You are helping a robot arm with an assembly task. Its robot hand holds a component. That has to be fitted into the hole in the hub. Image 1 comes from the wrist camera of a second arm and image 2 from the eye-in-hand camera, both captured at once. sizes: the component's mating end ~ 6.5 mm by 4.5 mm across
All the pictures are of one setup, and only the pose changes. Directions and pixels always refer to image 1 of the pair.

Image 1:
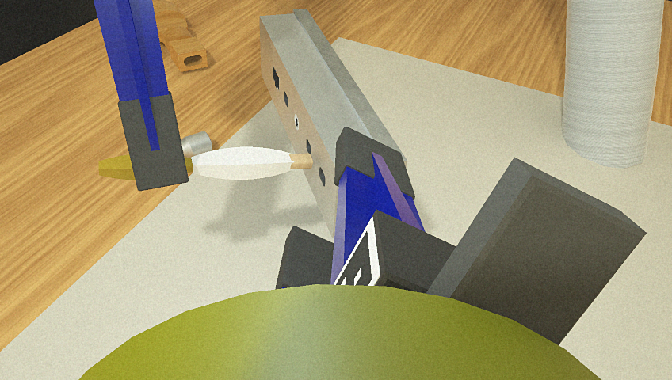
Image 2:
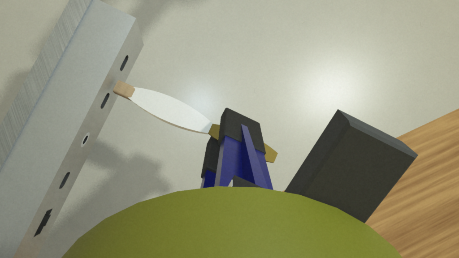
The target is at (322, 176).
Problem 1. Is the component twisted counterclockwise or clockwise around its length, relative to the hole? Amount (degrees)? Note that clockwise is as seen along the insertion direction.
Clockwise, 2 degrees
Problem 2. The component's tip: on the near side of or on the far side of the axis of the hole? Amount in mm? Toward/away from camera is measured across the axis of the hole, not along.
Far side, 9.2 mm
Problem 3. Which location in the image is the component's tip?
(310, 160)

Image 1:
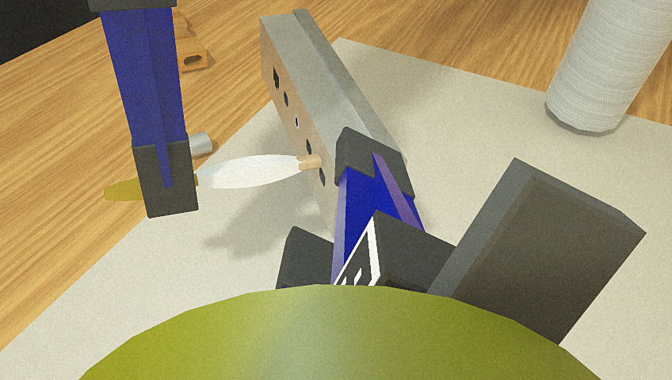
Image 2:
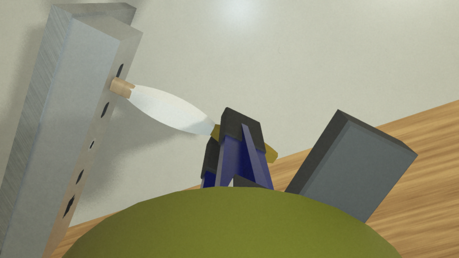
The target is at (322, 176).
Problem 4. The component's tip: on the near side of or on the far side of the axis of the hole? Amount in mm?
Far side, 0.3 mm
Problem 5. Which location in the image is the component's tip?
(319, 160)

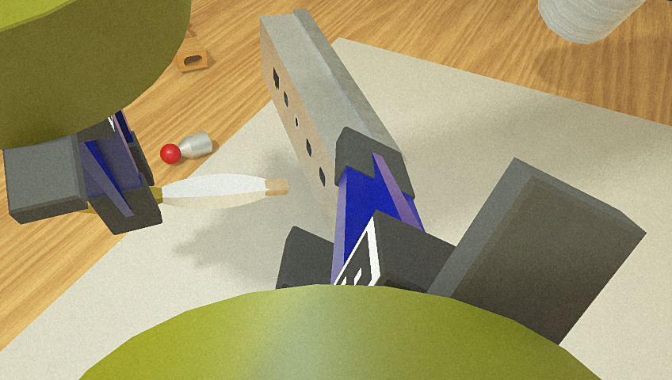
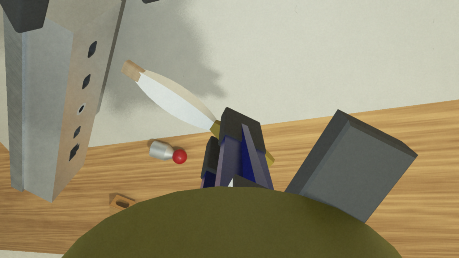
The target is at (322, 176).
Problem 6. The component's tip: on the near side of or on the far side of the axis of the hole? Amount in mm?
Far side, 5.4 mm
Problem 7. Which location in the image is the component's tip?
(286, 186)
